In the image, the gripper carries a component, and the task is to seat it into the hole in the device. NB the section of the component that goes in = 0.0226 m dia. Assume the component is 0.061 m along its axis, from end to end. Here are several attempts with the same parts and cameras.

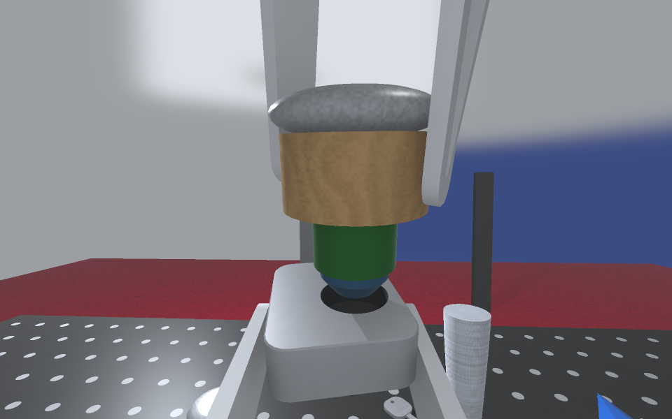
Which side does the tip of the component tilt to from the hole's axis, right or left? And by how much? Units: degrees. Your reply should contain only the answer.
0°
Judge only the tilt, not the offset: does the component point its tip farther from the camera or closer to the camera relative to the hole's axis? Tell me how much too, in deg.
0°
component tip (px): (354,287)
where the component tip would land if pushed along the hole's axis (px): (354,294)

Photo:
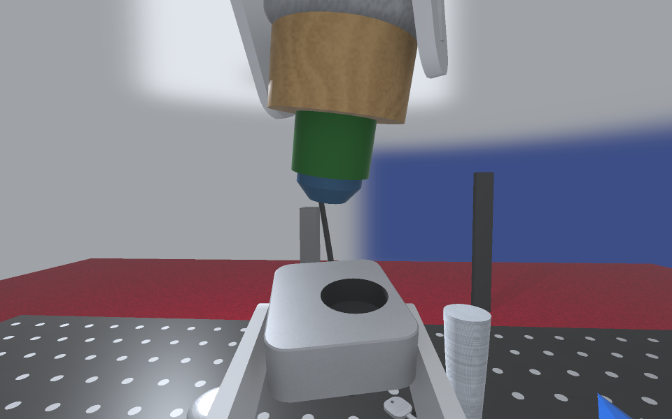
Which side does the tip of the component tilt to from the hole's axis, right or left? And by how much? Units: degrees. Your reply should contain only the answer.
left, 7°
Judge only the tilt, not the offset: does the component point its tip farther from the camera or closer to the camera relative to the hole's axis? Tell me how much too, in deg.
farther, 1°
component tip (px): (327,199)
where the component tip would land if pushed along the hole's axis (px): (329,278)
